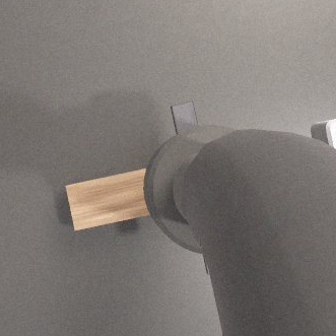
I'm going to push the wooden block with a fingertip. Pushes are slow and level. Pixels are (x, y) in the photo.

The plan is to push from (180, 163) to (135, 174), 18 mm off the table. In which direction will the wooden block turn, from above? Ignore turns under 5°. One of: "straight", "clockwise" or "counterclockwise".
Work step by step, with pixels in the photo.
In the photo, it goes mostly left.
The center of mass is at (116, 197).
The push's line passes above the center of mass.
Pushing left, above the center of mass, turns it counterclockwise.
Answer: counterclockwise
